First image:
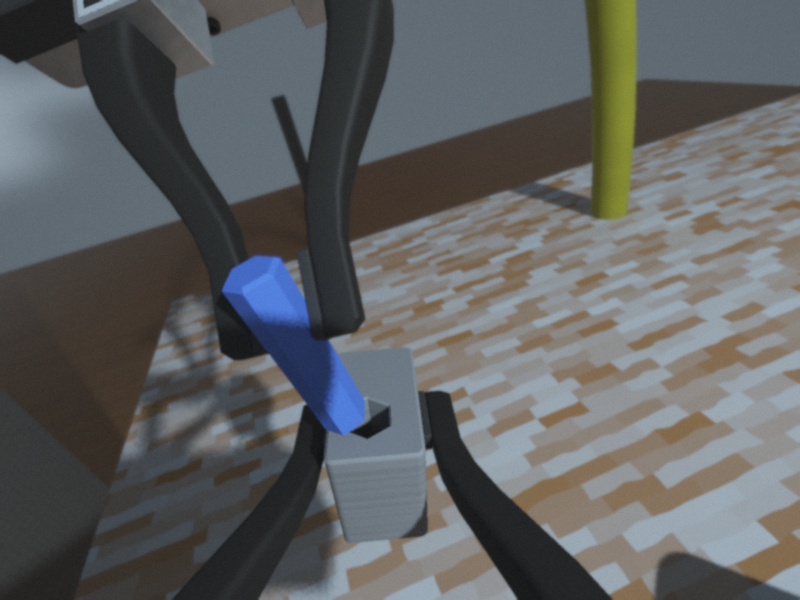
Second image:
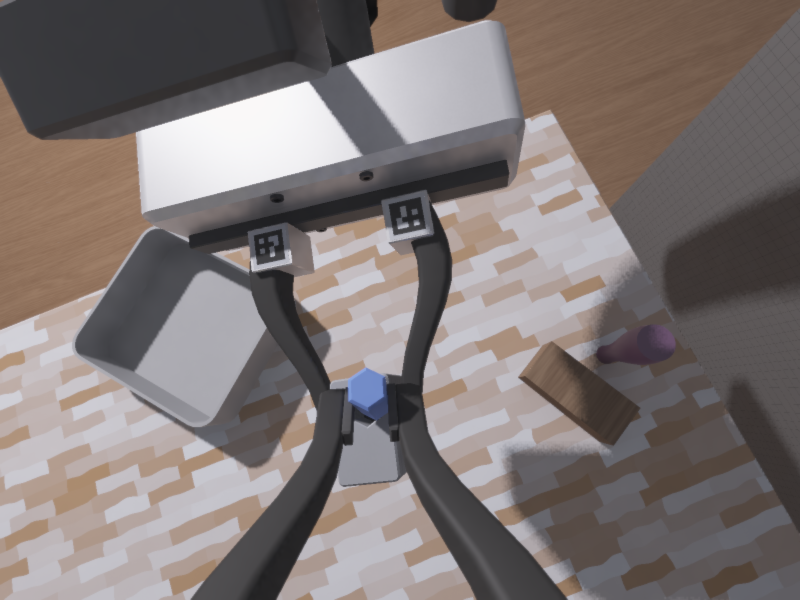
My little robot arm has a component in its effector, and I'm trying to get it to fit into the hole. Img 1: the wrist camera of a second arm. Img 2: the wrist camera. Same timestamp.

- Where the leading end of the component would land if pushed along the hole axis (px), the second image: [377, 404]
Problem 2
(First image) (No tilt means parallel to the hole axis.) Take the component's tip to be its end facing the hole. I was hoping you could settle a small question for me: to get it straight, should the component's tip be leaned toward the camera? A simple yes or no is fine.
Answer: Yes
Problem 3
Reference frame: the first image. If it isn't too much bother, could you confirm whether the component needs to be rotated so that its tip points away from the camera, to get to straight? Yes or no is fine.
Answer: No
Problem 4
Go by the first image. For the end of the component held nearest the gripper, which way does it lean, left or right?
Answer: left
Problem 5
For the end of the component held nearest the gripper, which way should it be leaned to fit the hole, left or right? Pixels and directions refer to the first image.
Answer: right
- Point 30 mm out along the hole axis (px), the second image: [333, 415]
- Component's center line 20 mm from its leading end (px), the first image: [309, 361]
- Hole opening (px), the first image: [367, 416]
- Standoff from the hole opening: 2.0 mm
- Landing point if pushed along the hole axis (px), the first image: [347, 422]
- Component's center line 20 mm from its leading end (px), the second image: [372, 398]
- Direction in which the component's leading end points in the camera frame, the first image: [0.29, 0.73, 0.62]
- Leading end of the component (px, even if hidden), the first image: [346, 416]
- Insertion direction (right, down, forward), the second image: [0.22, 0.20, 0.95]
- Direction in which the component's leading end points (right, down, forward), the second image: [-0.01, 0.33, 0.94]
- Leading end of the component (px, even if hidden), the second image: [375, 404]
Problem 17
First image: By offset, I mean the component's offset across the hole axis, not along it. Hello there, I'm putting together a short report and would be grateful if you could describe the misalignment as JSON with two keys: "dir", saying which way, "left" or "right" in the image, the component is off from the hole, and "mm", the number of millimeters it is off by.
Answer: {"dir": "left", "mm": 4.7}
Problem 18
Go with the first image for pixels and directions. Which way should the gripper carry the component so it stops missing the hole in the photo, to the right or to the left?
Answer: It should carry it to the right.
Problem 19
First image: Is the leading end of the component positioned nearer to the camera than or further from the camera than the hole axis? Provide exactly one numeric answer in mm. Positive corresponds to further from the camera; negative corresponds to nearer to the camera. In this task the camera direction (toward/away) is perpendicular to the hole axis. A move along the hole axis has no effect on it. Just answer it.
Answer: -0.5
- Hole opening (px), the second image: [365, 409]
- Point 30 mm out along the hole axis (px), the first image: [351, 313]
